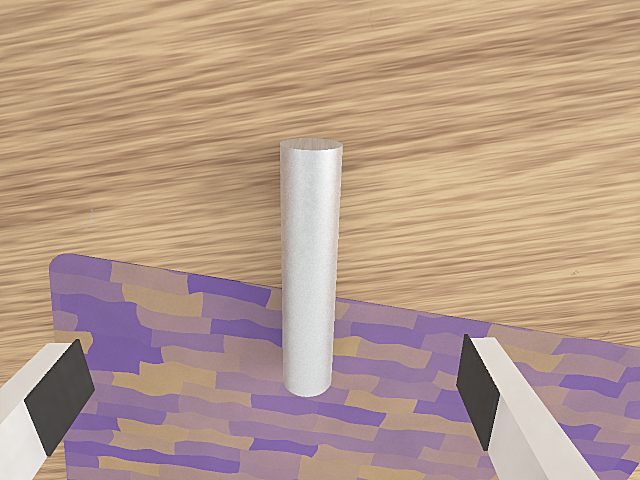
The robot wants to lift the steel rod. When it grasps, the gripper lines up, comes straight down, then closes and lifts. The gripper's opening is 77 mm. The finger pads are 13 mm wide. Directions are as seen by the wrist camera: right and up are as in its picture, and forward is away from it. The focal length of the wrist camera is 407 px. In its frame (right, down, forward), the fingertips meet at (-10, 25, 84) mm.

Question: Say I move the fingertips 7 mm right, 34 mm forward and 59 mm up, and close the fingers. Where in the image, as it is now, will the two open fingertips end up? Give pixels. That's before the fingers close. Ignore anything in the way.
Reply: (178, 124) and (443, 120)

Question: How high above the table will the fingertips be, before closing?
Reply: 5 mm

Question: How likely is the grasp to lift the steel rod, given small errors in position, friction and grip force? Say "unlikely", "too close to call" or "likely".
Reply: too close to call
